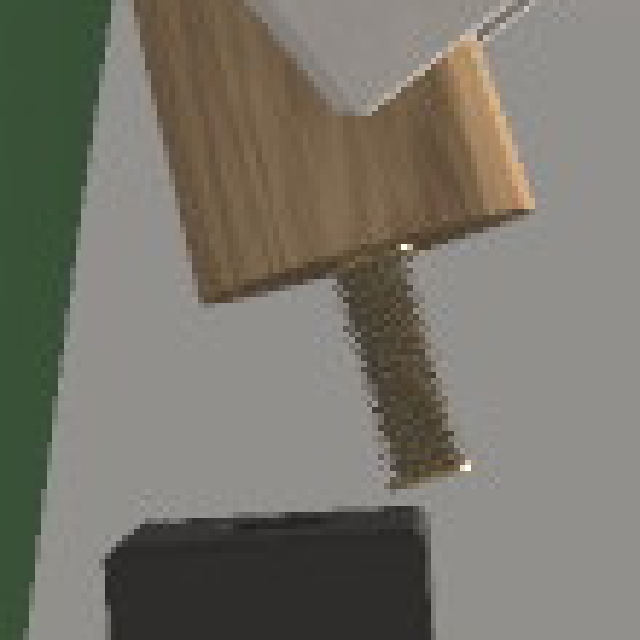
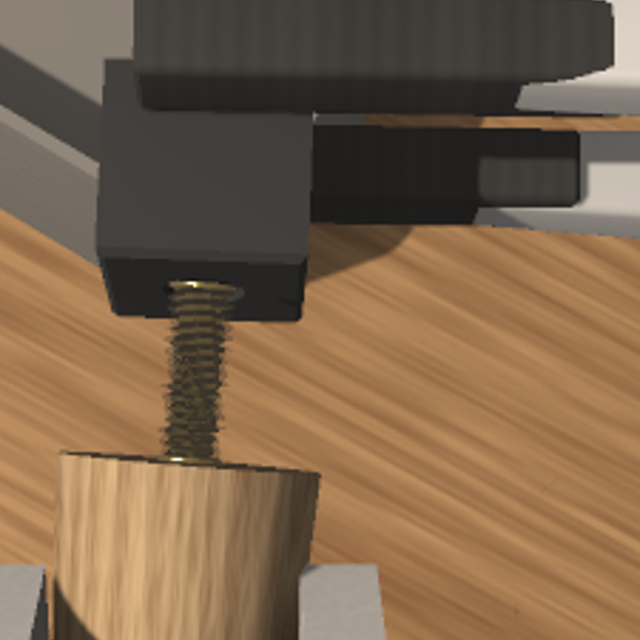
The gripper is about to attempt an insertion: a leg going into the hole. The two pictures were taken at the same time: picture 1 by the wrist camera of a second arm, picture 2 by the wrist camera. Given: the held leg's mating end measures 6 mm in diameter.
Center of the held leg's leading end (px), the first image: (430, 479)
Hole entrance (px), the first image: (274, 524)
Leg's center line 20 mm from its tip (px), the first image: (348, 188)
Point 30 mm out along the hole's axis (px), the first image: (248, 72)
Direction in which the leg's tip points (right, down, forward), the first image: [0.27, 0.95, 0.15]
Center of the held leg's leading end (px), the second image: (203, 284)
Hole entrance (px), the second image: (203, 291)
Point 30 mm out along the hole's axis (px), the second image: (189, 618)
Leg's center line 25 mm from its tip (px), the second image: (180, 574)
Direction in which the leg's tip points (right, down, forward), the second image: [0.08, -0.99, -0.07]
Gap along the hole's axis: 0.0024 m
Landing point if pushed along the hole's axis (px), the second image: (204, 257)
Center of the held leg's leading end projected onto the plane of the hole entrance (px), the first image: (432, 516)
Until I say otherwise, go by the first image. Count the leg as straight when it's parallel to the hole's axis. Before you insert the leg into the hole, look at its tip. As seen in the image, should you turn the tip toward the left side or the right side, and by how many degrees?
The left side, 13 degrees
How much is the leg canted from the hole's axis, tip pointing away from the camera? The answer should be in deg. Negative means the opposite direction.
-3
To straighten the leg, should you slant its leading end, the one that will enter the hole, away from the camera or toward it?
away
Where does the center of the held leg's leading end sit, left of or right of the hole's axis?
Right
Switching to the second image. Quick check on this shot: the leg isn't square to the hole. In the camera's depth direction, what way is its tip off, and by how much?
Toward the camera, 13°
